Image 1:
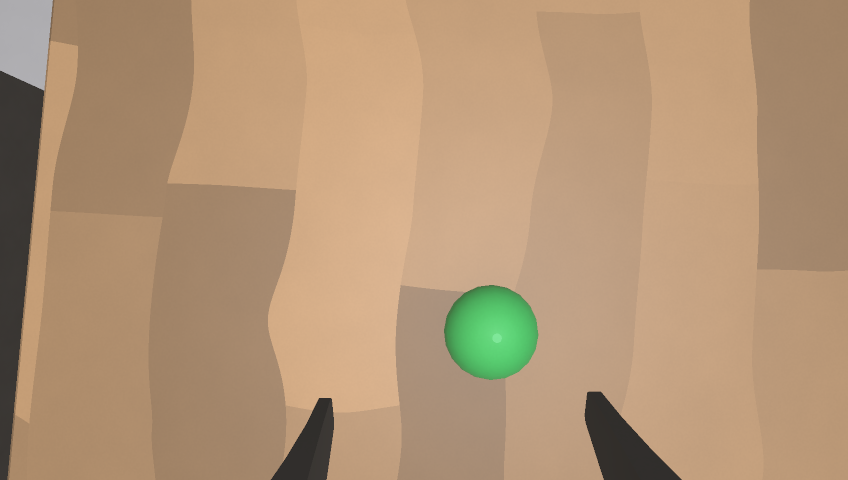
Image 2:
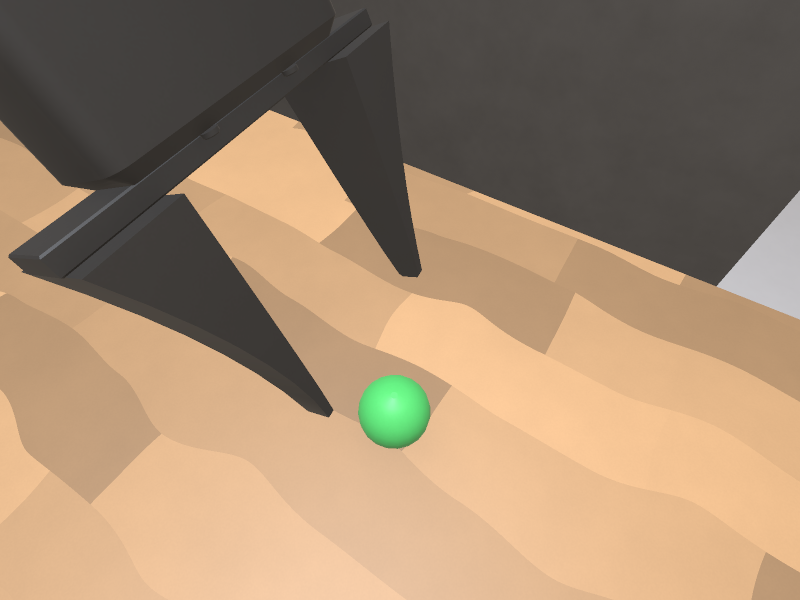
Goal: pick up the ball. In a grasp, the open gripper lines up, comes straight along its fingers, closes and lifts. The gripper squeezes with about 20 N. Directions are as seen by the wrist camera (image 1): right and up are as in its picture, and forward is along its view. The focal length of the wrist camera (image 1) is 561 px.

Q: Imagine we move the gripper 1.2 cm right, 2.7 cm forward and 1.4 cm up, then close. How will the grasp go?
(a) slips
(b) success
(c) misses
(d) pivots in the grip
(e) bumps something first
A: b

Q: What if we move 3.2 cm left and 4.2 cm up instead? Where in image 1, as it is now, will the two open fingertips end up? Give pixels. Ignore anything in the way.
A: (219, 258) and (472, 252)
